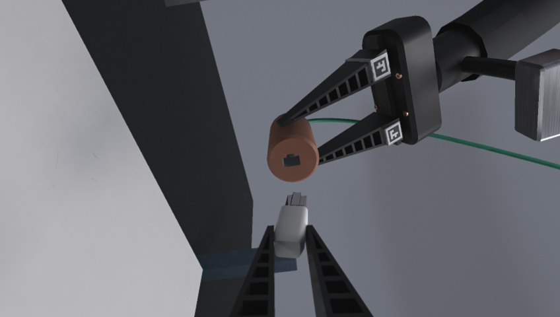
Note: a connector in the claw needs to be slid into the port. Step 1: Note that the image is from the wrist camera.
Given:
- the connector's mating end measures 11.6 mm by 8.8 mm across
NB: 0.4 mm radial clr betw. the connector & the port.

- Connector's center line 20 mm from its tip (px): (293, 219)
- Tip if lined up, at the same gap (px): (293, 187)
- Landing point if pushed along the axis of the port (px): (294, 172)

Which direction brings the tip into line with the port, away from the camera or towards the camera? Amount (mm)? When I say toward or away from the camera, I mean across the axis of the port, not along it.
9.0 mm towards

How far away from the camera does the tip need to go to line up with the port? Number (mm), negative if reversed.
-9.0
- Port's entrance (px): (291, 161)

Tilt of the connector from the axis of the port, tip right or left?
Right

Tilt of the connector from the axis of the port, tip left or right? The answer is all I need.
Right
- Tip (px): (297, 199)

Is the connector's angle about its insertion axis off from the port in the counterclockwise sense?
No.

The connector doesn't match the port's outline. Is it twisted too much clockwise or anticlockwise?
clockwise
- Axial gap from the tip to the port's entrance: 37.3 mm
